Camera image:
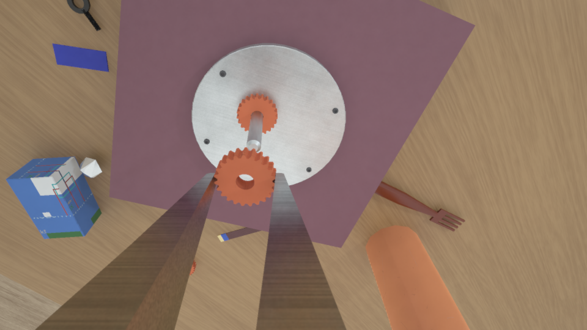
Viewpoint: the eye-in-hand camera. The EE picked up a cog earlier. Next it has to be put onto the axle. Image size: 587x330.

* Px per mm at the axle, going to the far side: 1.5
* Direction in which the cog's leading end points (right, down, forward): [0.00, -0.52, 0.85]
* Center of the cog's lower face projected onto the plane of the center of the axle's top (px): (251, 145)
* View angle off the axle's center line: 28.5°
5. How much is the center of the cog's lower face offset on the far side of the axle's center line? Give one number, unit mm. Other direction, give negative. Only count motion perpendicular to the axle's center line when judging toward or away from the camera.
-1.5
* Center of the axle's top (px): (253, 147)
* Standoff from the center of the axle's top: 29.9 mm
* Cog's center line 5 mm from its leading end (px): (245, 179)
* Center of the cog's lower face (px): (247, 173)
